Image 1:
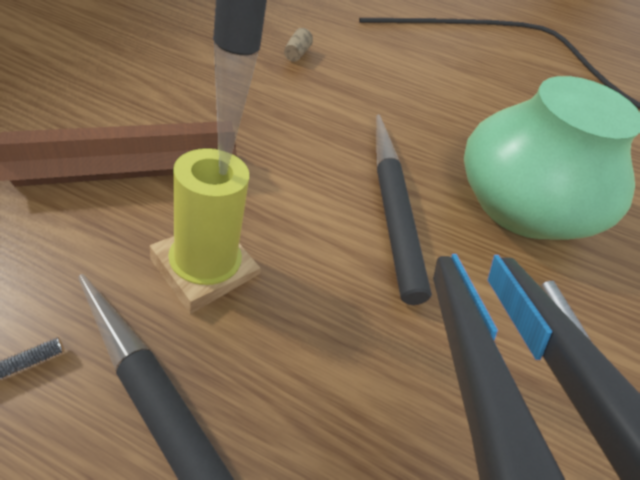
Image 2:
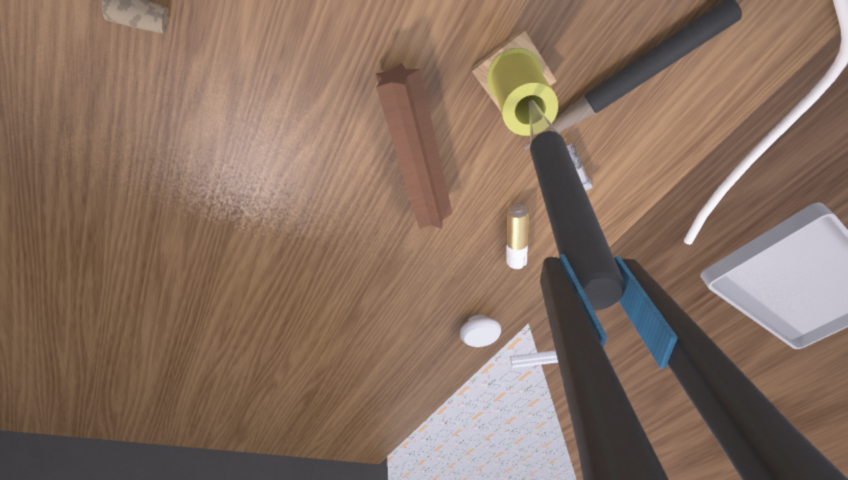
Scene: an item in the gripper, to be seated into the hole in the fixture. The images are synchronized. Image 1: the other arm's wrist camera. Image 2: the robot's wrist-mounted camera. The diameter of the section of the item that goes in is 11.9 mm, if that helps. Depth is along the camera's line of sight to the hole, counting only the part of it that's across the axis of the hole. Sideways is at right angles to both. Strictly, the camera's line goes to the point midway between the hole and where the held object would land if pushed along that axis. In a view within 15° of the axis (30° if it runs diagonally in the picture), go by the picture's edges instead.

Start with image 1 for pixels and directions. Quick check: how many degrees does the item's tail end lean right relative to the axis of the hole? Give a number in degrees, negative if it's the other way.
0
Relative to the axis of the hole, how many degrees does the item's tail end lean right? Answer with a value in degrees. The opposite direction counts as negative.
0
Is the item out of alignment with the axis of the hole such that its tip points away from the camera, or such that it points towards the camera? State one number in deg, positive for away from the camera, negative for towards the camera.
-3
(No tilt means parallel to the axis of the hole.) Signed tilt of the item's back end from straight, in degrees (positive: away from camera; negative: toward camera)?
+3°
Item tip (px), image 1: (223, 172)
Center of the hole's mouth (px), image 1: (212, 171)
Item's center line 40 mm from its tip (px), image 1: (236, 52)
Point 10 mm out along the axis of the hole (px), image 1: (214, 146)
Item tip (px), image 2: (531, 102)
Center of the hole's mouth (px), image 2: (530, 110)
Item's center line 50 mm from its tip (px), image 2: (550, 157)
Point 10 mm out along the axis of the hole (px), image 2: (534, 119)
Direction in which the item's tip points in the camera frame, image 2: [0.05, -0.61, 0.79]
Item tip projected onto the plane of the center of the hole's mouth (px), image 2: (531, 102)
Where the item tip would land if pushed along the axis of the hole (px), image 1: (223, 173)
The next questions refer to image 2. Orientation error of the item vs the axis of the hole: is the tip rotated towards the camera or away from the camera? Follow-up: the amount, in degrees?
Away, 2 degrees
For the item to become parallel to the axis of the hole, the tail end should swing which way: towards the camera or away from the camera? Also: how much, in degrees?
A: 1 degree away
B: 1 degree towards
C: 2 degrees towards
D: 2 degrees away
D
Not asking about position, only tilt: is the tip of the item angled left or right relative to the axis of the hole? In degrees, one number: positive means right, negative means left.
3
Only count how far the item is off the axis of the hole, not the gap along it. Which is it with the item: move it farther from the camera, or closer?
Move it farther from the camera, 2.9 mm.
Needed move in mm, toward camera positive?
-2.9 mm
